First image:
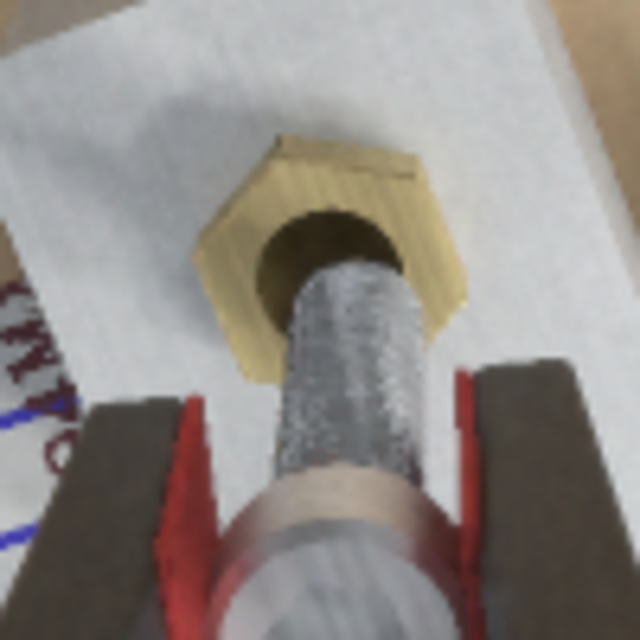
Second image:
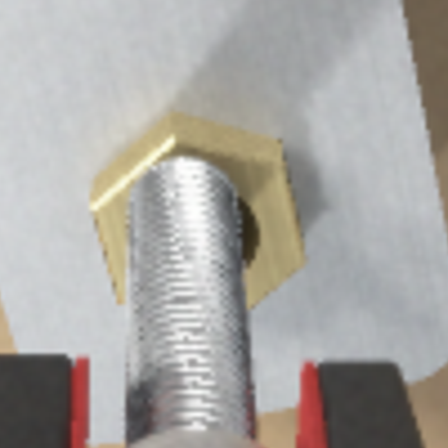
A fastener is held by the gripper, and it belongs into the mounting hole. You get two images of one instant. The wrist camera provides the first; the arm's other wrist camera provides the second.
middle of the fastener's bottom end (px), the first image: (357, 322)
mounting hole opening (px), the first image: (330, 280)
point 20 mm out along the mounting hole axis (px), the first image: (322, 373)
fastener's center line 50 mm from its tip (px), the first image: (342, 598)
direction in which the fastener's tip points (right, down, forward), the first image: [0.03, -0.28, 0.96]
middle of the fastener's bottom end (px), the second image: (182, 204)
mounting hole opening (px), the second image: (199, 237)
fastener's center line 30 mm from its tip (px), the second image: (189, 382)
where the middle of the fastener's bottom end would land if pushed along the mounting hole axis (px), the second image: (182, 204)
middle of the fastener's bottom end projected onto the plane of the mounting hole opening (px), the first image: (357, 321)
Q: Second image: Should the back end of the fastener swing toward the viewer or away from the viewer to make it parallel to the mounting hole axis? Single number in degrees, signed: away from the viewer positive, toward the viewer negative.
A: 0
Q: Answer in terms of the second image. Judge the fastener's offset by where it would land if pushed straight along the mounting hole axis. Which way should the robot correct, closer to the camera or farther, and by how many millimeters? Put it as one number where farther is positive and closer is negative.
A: +3.4 mm
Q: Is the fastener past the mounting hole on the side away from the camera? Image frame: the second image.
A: No
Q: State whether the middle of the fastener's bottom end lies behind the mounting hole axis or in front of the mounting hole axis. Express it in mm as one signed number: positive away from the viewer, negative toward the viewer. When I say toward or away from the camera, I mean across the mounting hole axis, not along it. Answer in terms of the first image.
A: 3.0
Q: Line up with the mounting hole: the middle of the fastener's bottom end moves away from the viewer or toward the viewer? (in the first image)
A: toward
